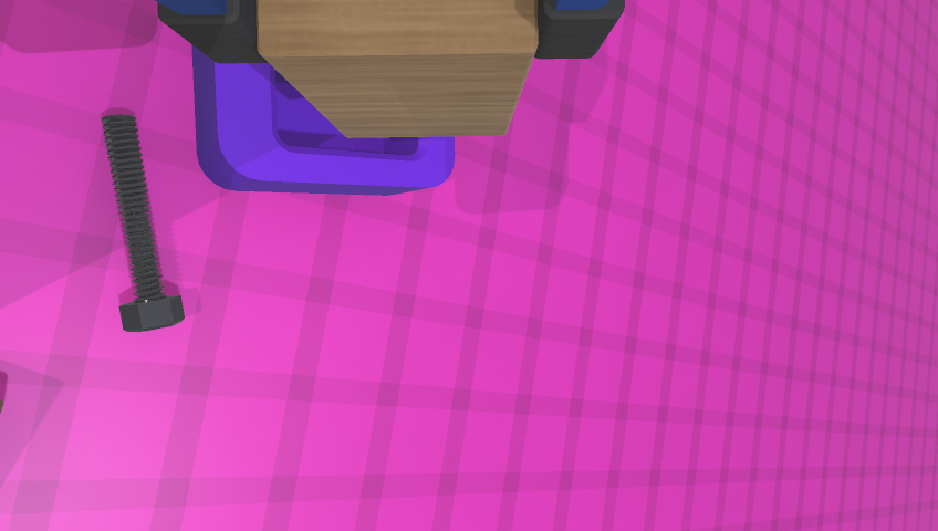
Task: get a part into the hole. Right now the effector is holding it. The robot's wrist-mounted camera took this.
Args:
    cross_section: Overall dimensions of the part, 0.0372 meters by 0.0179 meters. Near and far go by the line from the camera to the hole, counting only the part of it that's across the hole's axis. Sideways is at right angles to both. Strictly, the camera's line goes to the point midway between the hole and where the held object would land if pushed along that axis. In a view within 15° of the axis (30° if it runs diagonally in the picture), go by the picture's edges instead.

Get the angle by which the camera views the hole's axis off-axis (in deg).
28°
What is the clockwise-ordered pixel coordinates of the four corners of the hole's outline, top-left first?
(276, 53), (419, 77), (422, 155), (280, 144)
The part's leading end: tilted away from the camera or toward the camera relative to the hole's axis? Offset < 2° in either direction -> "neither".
Away
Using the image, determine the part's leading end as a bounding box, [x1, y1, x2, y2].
[344, 59, 505, 136]
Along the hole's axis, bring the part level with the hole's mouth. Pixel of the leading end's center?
(356, 128)
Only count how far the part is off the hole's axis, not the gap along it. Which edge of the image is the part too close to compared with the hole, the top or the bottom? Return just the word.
bottom
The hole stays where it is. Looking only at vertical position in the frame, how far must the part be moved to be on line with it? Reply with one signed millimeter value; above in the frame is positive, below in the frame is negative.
+4.9 mm
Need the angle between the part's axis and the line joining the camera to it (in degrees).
15°
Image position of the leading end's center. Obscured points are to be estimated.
(424, 97)
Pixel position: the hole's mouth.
(355, 108)
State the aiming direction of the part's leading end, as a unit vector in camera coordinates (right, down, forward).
[-0.01, -0.02, 1.00]
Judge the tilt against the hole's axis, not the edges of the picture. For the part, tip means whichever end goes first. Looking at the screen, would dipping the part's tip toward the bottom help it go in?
No
